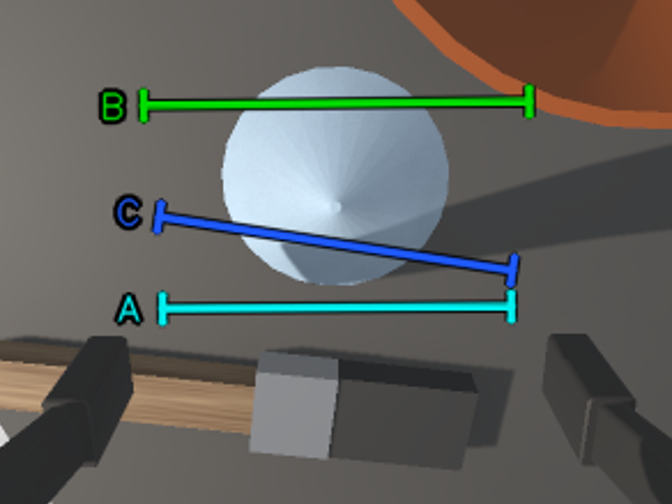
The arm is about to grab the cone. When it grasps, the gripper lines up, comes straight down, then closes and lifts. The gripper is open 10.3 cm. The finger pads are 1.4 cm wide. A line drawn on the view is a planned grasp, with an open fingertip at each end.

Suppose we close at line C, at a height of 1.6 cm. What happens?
It slips out of the fingers as they lift.
